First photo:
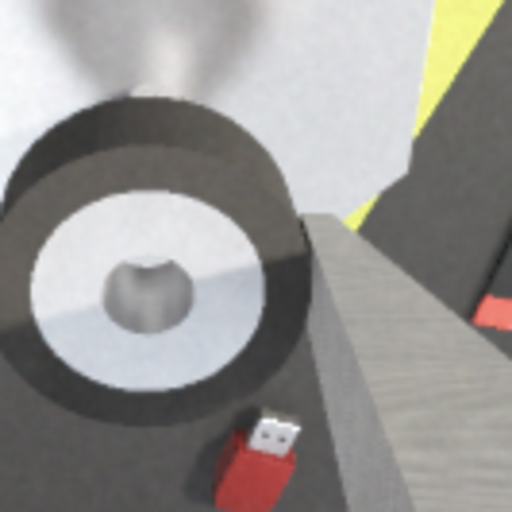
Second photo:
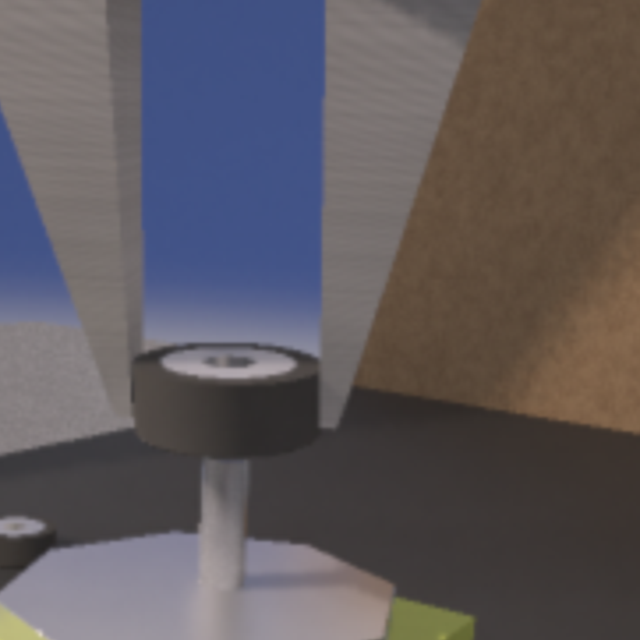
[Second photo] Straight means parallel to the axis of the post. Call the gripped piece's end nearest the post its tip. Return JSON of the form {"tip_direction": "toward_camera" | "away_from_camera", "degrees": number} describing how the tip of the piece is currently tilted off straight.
{"tip_direction": "away_from_camera", "degrees": 4}
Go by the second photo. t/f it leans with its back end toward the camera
true
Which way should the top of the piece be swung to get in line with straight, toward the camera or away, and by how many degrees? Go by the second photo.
Away from the camera, 4°
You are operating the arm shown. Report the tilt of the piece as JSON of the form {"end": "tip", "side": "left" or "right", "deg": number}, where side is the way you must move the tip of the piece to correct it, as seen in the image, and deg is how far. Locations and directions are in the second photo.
{"end": "tip", "side": "left", "deg": 2}
